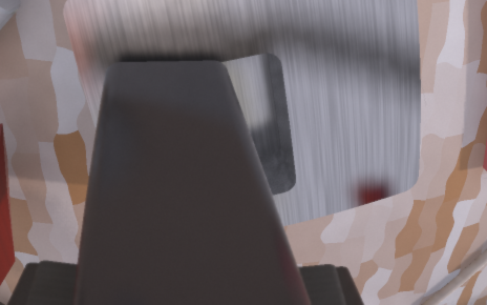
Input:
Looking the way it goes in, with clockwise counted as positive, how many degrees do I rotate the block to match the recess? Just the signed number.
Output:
-12

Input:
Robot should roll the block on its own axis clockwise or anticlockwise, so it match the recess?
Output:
anticlockwise

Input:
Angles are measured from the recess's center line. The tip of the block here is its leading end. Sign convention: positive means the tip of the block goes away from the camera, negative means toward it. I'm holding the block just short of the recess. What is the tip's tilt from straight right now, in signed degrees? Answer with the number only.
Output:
-8

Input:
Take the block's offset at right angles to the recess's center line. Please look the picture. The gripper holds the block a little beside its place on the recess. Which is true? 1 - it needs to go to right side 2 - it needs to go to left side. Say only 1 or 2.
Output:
1

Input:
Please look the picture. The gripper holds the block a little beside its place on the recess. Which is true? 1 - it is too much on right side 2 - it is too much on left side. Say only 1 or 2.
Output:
2

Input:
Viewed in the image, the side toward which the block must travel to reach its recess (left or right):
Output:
Right

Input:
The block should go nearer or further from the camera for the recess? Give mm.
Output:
Further, 4.6 mm.

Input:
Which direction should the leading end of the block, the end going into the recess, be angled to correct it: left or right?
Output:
right

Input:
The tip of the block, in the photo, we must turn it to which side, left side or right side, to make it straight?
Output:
right

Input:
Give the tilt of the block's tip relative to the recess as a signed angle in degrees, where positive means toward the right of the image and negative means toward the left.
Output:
-3°
